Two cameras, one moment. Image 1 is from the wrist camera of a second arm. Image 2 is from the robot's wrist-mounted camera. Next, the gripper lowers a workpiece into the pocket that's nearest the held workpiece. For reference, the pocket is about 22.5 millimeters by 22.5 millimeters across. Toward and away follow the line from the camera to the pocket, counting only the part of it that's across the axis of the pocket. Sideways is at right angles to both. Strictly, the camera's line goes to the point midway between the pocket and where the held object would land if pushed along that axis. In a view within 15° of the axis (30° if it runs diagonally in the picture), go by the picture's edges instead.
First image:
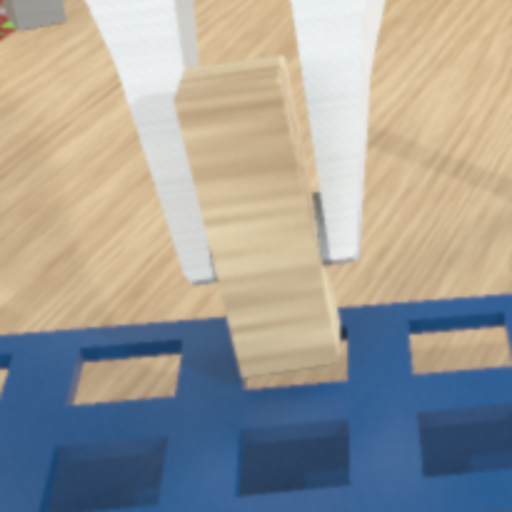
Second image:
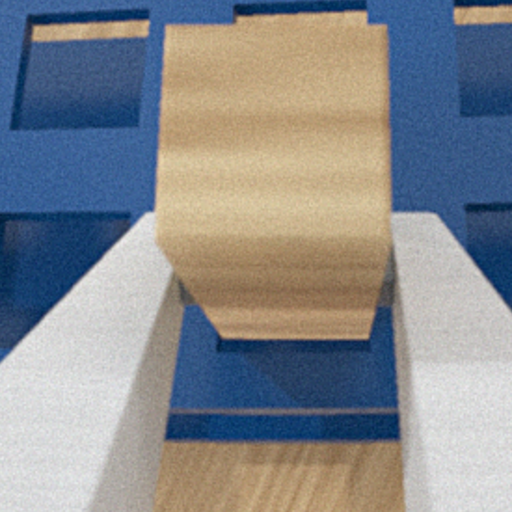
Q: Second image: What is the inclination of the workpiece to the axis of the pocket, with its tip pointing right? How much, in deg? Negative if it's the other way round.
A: -2

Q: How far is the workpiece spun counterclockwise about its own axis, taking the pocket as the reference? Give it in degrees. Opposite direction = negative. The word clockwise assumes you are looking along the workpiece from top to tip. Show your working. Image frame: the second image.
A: Across its tip, its midline runs from (229, 268) to (363, 269)
Matched to the pocket, that would run from (229, 268) to (363, 269)
So it's rolled about 0°
Answer: 0

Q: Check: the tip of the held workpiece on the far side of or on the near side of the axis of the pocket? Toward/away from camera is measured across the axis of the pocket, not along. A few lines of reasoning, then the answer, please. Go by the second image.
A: The second image: tip at (296, 269), pocket at (293, 279)
The first image: tip at (292, 351), pocket at (296, 356)
Let g be the gap along the axis, d the offset away from the second image's camera, and s the offset to the right in the second image
s ≈ 0.8 mm
In the second image it looks 1.3 mm out along the axis: 0.32 g + 0.95 d - 0.01 s = 1.3
In the first image it looks 1.3 mm out along the axis: 0.84 g - 0.53 d - 0.15 s = 1.3
Solving: g = 2.1 mm, d = 0.7 mm
Answer: Far side

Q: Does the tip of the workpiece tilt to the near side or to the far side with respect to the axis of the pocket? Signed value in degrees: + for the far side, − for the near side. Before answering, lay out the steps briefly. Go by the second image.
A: If it were straight, the workpiece would be seen about 19° from end-on
It's seen about 11° from end-on
Its top leans 19 - 11 = 8° to the near side, so its tip points to the far side
Answer: 8
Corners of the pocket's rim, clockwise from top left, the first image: (247, 333), (346, 325), (347, 380), (242, 389)
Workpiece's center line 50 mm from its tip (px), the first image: (245, 140)
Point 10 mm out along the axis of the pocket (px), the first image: (291, 319)
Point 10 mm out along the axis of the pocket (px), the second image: (285, 258)
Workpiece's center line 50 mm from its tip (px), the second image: (280, 173)
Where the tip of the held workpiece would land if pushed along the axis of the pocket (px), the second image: (297, 273)
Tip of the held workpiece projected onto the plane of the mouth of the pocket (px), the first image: (293, 358)
